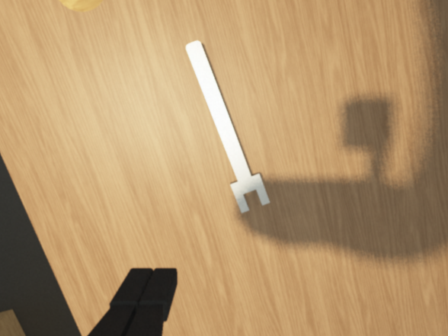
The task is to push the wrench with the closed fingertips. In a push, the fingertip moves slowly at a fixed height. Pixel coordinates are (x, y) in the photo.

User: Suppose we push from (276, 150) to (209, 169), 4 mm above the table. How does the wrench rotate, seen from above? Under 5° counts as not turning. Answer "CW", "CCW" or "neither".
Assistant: CW
